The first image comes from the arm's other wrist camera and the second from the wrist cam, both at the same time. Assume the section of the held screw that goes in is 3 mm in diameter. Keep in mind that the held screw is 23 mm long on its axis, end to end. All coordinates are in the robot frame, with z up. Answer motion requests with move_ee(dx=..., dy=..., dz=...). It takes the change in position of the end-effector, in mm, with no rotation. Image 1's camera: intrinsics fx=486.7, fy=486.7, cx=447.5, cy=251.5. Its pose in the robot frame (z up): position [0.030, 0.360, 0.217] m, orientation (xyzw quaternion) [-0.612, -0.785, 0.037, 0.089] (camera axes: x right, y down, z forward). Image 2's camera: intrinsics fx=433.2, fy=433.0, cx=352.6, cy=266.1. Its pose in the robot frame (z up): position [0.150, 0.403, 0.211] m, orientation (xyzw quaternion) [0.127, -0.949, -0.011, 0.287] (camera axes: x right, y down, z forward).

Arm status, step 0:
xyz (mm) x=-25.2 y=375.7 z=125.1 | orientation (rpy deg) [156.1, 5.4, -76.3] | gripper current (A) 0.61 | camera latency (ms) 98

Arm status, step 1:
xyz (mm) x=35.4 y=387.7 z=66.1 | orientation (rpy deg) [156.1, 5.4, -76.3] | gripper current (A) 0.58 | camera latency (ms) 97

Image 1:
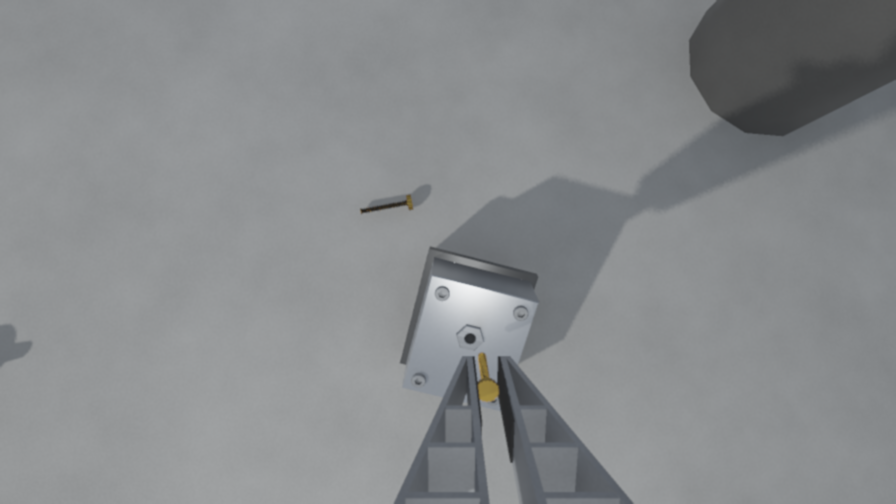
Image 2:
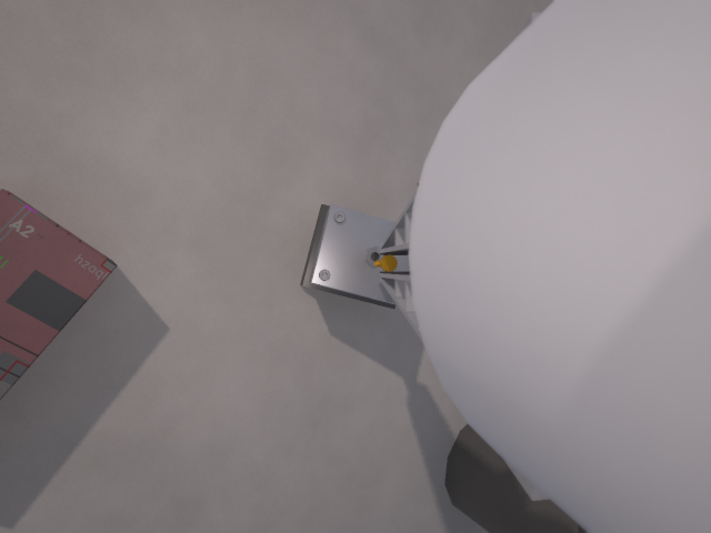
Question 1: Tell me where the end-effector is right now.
x=35.4 y=387.7 z=66.1
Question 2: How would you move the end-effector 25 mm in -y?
move_ee(dx=0.0, dy=-25.0, dz=0.0)
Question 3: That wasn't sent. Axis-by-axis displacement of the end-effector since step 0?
x=60.6 y=12.0 z=-59.0
